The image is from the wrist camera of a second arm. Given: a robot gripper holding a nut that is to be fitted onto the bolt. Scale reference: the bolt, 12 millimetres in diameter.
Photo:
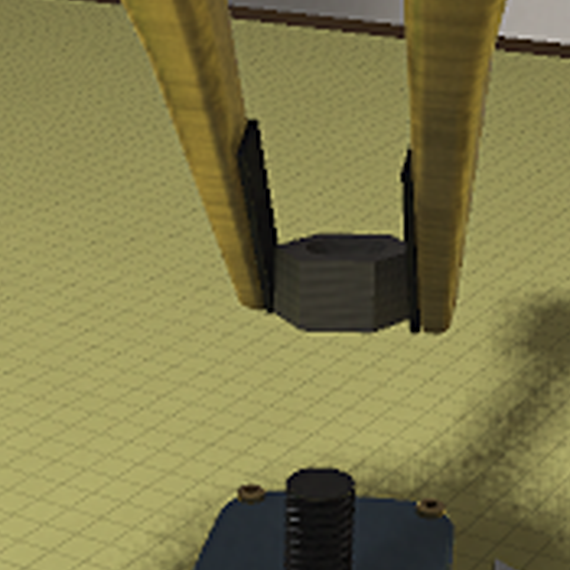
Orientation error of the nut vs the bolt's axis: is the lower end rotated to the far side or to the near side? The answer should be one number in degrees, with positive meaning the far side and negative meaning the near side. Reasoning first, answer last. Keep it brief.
Lower end at [344, 316]
10 mm back along its center line: [346, 248]
If it were straight, that would be at [347, 250]
The difference has a component of 2.3 px to the far side
At about 2.18 px/mm, that's 2.3 / 2.18 = 1.1 mm
Its tail end leans asin(1.1 / 10) = 6° that way, so its lower end points to the near side
Answer: -6
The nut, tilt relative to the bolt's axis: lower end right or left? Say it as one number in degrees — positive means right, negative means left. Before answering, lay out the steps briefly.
Lower end at [344, 316]
10 mm back along its center line: [346, 248]
If it were straight, that would be at [347, 250]
The difference has a component of 1.2 px left
At about 6.66 px/mm, that's 1.2 / 6.66 = 0.2 mm
Its tail end leans asin(0.2 / 10) = 1° that way, so its lower end points right
Answer: +1
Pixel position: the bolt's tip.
[320, 481]
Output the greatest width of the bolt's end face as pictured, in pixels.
70 px
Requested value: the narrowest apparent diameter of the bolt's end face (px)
31 px
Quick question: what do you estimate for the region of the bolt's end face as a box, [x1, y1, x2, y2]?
[285, 466, 355, 497]
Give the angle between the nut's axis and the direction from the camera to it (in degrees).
76°
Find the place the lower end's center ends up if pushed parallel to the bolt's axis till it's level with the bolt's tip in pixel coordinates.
[339, 475]
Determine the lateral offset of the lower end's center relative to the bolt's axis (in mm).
3.9 mm
